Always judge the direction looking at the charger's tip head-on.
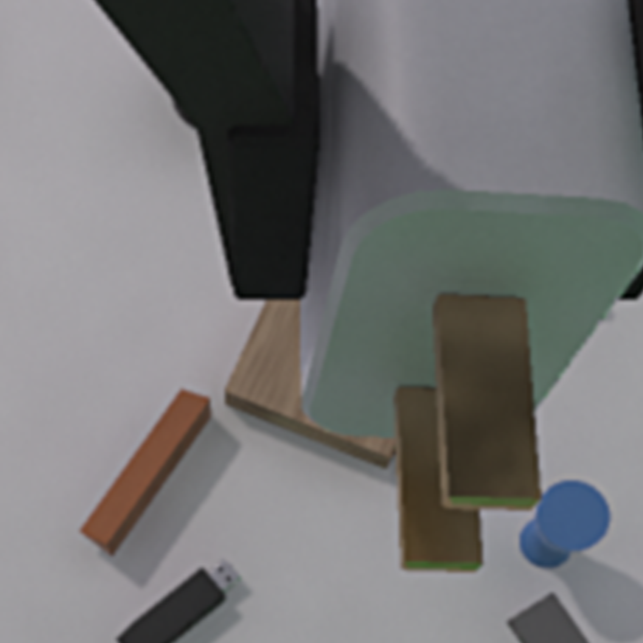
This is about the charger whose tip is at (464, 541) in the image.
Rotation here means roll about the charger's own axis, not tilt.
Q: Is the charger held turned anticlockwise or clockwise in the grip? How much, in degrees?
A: Clockwise, 4.5 degrees
